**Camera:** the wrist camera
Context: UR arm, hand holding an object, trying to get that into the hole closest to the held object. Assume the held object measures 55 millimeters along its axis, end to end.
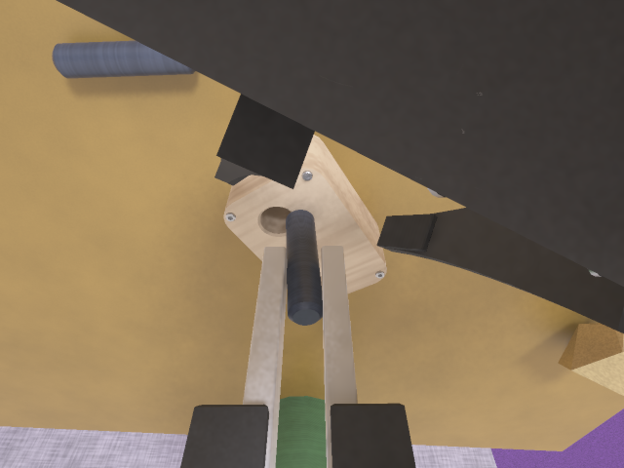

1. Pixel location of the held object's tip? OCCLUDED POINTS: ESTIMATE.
(299, 218)

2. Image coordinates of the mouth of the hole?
(277, 222)

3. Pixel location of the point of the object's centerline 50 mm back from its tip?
(305, 305)

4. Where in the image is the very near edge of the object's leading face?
(300, 210)

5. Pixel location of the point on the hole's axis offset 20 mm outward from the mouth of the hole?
(274, 251)

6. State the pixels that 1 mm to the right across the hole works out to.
2.2

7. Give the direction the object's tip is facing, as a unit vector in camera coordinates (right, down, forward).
[-0.06, -0.66, 0.75]

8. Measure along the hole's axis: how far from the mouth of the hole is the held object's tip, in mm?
0.4 mm

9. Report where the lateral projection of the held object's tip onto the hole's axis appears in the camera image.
(277, 222)

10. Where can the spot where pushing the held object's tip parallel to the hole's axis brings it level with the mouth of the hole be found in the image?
(300, 217)

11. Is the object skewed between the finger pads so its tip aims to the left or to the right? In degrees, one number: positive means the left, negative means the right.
3.6

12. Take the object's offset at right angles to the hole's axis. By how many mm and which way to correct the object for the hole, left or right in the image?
10.2 mm left

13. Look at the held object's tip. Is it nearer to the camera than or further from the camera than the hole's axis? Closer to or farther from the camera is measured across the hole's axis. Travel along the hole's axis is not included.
nearer

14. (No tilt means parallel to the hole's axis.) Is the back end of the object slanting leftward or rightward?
It slants rightward.

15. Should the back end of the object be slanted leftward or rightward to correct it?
It should be slanted leftward.
